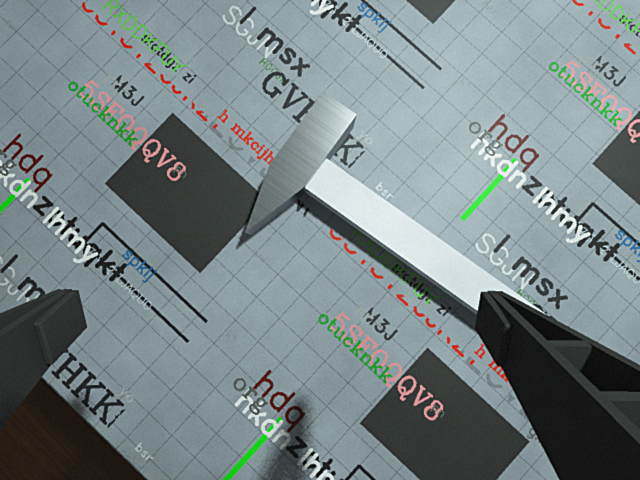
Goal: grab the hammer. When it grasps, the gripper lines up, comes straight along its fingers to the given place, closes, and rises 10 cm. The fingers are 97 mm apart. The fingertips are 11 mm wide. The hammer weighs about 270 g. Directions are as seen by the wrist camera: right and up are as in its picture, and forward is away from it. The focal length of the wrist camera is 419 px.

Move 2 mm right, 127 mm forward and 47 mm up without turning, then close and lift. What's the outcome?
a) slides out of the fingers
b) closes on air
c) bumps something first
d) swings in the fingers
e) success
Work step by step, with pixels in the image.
Open fingertips: (217, 185) and (394, 185)
Their height above the table: 9 mm
Way in: clear.
The fingers overlap it by 16 mm from their tips.
They meet a corner or a slope.
That's too steep for friction to hold.
Answer: a

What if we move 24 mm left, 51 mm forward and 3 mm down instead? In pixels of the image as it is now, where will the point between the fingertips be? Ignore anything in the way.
(229, 294)

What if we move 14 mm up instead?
(280, 251)

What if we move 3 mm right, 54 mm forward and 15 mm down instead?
(303, 325)

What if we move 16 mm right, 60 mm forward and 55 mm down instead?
(336, 425)
